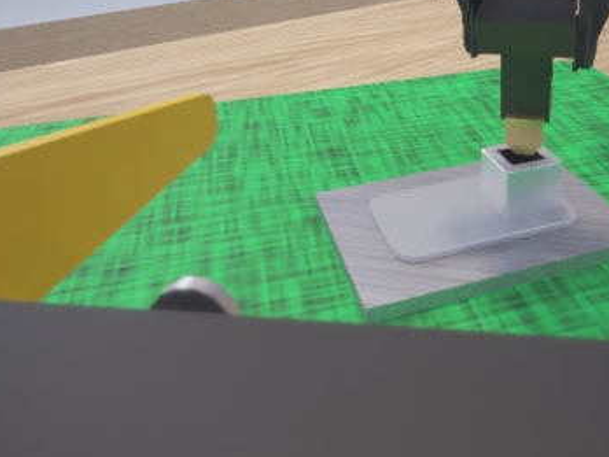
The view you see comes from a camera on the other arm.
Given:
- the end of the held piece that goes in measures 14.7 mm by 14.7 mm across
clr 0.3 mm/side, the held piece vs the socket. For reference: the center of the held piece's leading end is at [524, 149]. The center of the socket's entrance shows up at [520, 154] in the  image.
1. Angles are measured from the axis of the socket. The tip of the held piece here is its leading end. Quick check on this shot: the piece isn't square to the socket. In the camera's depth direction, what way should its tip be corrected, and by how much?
Toward the camera, 10°

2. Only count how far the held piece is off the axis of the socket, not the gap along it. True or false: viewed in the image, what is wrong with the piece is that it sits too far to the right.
True

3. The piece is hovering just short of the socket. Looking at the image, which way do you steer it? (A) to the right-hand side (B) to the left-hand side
B

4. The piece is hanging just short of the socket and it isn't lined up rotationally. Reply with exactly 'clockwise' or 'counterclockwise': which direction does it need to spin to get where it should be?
counterclockwise

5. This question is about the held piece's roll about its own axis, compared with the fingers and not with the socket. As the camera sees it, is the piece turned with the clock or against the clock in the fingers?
against

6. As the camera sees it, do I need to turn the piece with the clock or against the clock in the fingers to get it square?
with
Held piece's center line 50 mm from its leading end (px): [527, 38]
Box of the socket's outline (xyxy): [495, 144, 546, 165]
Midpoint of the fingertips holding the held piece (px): [528, 59]
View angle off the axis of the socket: 64°
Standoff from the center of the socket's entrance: 3 mm
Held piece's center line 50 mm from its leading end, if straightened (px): [528, 29]
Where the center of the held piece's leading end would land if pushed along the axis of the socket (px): [524, 157]
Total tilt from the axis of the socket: 10°
